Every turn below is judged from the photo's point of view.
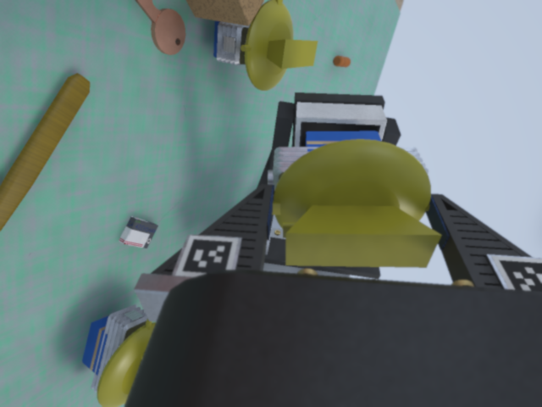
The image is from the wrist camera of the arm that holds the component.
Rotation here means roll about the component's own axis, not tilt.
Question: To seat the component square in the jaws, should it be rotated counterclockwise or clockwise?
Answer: Clockwise
